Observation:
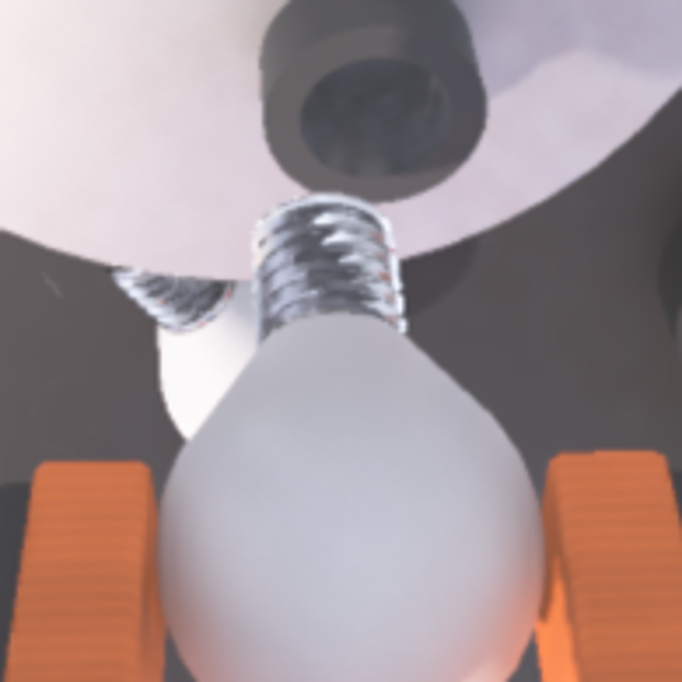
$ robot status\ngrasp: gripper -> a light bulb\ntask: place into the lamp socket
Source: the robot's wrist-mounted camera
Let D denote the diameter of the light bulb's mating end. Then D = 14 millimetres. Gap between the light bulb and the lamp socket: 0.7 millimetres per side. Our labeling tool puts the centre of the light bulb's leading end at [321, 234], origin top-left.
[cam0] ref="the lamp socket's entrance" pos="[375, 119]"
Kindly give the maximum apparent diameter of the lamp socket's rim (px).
152
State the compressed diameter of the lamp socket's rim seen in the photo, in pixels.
119
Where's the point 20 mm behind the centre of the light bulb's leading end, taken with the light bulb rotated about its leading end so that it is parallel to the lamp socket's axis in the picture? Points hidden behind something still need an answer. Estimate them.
[336, 391]
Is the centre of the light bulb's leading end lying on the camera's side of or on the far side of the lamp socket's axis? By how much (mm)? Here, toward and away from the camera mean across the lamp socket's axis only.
5 mm to the far side
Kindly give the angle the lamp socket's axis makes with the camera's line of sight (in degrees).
38
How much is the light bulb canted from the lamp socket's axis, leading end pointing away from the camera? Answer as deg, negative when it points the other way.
-10
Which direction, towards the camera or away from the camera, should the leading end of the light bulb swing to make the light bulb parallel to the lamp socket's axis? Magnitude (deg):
10 degrees away
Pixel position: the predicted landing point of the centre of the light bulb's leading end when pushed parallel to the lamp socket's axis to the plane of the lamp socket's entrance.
[314, 164]
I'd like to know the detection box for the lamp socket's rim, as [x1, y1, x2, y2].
[300, 57, 451, 177]
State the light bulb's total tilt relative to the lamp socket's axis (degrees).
10
